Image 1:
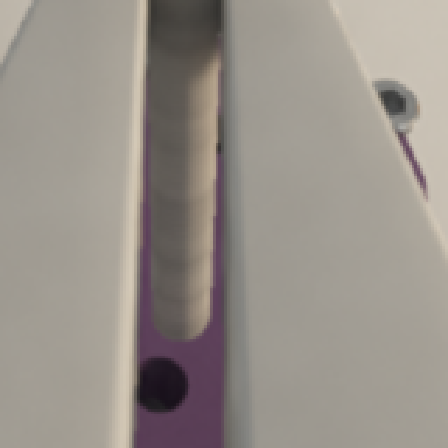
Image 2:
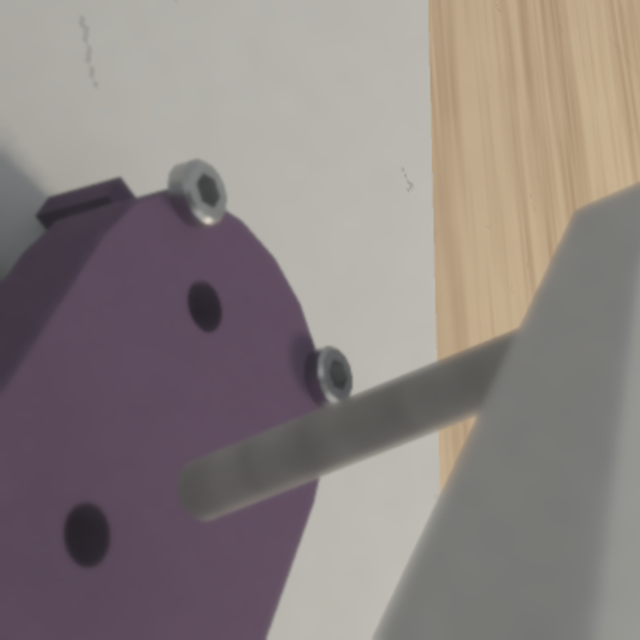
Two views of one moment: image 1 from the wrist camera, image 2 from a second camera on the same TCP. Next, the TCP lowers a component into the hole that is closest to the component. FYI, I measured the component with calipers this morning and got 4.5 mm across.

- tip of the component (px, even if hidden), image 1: x=181, y=316
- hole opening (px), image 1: x=159, y=384
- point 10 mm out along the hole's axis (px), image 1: x=183, y=325
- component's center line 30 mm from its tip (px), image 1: x=183, y=93
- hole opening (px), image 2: x=87, y=534
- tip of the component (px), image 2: x=196, y=492
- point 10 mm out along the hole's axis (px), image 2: x=208, y=505
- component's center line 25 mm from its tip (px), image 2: x=472, y=382
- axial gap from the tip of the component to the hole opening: 8.6 mm
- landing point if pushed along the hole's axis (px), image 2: x=94, y=517
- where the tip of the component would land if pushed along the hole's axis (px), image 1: x=160, y=367
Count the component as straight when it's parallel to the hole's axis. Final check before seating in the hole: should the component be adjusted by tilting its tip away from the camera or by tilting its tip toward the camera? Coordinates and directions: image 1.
It should be adjusted by tilting its tip 4.1° toward the camera.
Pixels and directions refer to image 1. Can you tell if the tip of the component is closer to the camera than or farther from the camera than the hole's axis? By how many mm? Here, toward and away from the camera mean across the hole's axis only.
farther, 1.4 mm
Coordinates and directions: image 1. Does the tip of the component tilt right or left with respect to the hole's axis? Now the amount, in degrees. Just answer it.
right, 10.3°
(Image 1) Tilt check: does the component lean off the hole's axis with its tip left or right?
right
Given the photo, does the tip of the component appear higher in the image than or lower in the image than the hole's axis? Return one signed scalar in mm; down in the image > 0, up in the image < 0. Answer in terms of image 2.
-1.2
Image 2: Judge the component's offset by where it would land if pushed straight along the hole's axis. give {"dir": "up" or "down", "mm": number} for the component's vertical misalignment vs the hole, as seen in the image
{"dir": "up", "mm": 1.2}
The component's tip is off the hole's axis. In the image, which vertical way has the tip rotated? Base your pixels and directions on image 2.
Down
